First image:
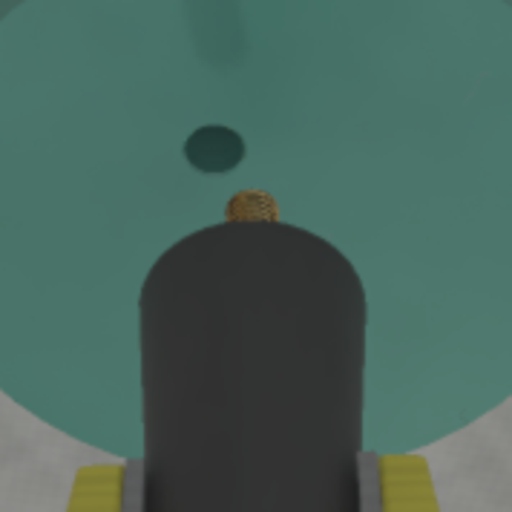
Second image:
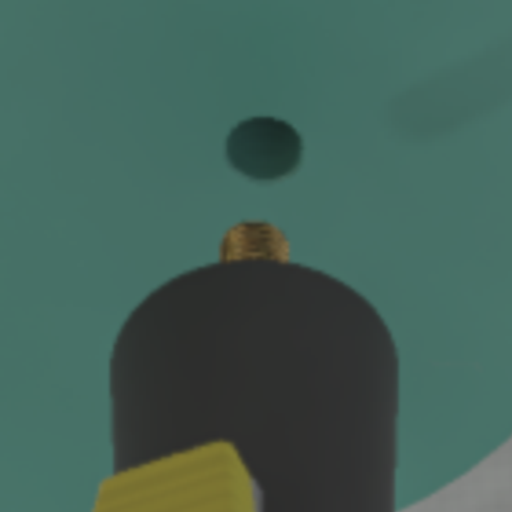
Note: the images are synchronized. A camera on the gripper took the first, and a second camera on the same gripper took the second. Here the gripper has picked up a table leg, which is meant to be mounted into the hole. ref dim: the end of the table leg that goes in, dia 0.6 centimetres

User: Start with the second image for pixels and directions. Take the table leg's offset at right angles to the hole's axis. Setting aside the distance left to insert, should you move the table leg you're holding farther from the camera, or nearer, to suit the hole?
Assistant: Nearer

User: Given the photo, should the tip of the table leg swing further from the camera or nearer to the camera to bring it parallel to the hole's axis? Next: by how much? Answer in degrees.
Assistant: 1.1° nearer
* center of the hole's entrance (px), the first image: [214, 151]
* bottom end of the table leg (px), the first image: [252, 209]
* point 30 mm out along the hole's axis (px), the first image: [211, 335]
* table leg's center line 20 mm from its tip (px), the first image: [252, 330]
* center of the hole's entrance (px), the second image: [264, 150]
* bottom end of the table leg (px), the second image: [254, 246]
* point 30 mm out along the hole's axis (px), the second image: [254, 377]
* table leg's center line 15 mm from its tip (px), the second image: [254, 358]
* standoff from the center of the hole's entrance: 7.7 mm
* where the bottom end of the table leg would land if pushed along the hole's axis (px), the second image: [256, 193]
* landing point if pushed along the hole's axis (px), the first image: [251, 167]
